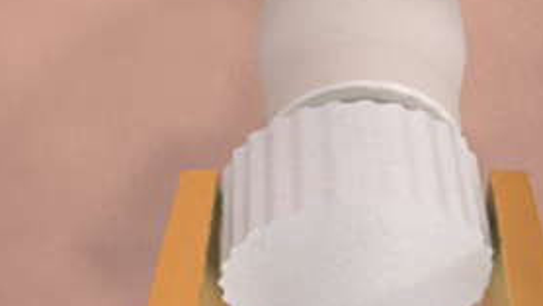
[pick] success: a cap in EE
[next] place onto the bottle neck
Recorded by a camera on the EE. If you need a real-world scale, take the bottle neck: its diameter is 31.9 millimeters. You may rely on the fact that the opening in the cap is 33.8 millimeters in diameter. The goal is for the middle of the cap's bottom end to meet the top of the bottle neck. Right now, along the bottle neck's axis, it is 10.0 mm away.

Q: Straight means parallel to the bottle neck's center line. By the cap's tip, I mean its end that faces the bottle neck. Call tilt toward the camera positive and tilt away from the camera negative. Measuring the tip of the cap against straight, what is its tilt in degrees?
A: +6.2°
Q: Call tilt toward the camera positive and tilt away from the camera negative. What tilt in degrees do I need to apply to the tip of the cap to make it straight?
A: -6.2°
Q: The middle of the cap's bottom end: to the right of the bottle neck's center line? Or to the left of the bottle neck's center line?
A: left
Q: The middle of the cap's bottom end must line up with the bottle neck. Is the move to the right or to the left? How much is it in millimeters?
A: right, 1.9 mm
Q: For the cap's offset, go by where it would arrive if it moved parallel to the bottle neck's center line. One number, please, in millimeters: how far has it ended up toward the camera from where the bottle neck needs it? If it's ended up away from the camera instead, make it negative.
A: +4.0 mm
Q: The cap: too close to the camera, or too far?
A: Too close
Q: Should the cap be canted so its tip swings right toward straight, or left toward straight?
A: Right
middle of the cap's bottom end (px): (350, 189)
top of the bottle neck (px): (363, 161)
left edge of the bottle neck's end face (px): (266, 161)
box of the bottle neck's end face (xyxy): [266, 86, 460, 225]
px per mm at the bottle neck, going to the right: 6.4
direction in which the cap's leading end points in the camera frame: [-0.06, -0.84, 0.54]
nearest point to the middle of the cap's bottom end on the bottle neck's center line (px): (363, 207)
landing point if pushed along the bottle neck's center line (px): (350, 142)
